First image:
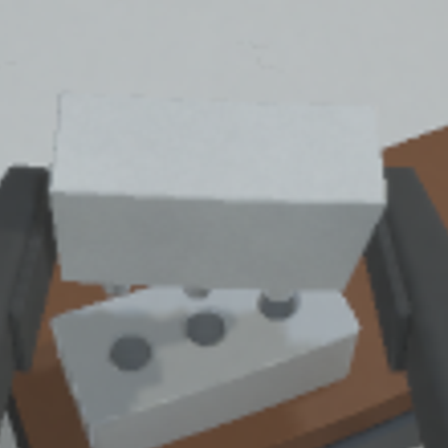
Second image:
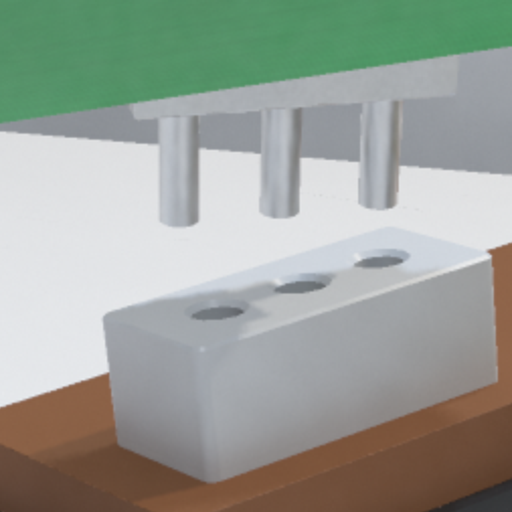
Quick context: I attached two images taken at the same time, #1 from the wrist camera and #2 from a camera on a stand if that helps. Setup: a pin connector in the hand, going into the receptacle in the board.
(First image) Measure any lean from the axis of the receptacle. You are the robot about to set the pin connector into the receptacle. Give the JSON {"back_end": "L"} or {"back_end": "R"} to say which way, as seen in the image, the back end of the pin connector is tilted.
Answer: {"back_end": "R"}

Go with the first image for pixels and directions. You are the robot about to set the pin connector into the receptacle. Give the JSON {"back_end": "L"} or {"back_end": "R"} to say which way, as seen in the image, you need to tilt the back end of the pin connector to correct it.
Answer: {"back_end": "L"}

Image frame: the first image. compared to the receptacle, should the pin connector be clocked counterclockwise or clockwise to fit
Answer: counterclockwise

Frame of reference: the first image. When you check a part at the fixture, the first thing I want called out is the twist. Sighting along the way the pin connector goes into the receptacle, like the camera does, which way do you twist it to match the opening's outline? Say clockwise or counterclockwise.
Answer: counterclockwise

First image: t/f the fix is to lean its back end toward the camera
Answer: false

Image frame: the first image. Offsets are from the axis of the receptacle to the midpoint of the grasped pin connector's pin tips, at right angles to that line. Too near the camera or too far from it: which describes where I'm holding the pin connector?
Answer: Too far from it.

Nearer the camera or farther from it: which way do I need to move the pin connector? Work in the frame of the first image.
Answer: Nearer the camera.

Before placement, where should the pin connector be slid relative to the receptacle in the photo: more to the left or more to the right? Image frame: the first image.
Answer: It should be slid more to the right.

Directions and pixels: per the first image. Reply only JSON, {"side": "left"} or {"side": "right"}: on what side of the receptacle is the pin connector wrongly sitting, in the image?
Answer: {"side": "left"}

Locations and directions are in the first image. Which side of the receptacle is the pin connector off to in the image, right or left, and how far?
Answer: Left, 1 mm
